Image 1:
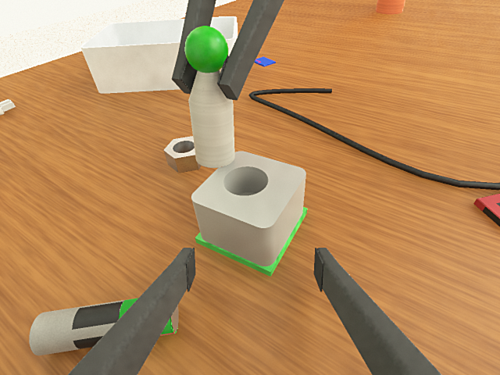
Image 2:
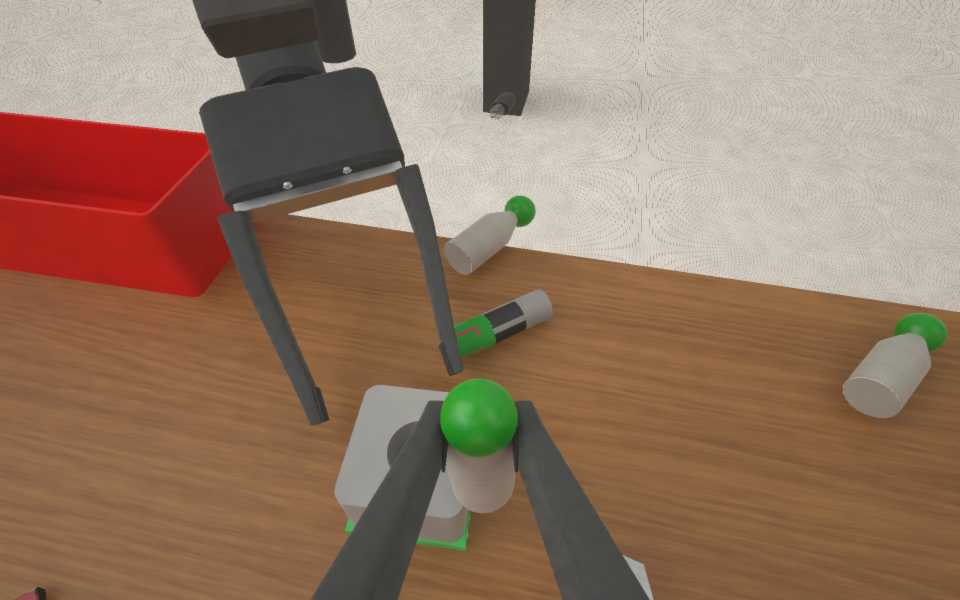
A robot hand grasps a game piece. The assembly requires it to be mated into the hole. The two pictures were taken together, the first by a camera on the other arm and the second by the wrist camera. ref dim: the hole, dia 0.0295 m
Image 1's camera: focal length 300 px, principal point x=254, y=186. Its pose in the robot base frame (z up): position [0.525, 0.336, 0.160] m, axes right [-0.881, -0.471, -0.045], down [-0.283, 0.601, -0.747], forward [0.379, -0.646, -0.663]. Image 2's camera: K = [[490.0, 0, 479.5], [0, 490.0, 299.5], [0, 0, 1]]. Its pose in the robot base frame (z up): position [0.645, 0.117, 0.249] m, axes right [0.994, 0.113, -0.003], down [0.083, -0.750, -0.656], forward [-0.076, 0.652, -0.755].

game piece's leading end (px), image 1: x=215, y=157
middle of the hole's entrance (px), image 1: x=245, y=180
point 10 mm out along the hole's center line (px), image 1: x=244, y=168
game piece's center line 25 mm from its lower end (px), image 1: x=212, y=125
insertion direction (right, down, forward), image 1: [0.04, 0.75, 0.66]
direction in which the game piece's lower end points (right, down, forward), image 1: [-0.01, 0.80, 0.60]
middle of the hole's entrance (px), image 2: x=418, y=450
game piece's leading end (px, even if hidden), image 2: x=483, y=480
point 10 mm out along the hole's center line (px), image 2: x=416, y=440
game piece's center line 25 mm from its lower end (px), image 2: x=481, y=462
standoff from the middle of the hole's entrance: 1.4 mm
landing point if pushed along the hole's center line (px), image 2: x=483, y=481
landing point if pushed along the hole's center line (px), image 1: x=215, y=159
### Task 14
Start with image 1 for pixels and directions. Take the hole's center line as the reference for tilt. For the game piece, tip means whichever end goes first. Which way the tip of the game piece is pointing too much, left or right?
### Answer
It points too much to the left.
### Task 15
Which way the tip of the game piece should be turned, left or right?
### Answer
It should be turned to the right.
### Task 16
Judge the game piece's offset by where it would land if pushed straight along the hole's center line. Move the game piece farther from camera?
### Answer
No
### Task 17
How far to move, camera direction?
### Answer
27.3 mm toward the camera.
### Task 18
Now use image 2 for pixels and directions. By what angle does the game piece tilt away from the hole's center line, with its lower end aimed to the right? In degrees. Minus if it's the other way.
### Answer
2.1
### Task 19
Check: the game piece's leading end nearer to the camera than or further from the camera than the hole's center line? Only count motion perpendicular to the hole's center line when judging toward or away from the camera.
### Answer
nearer
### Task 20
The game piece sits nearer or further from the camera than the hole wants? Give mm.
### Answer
Nearer, 19.0 mm.
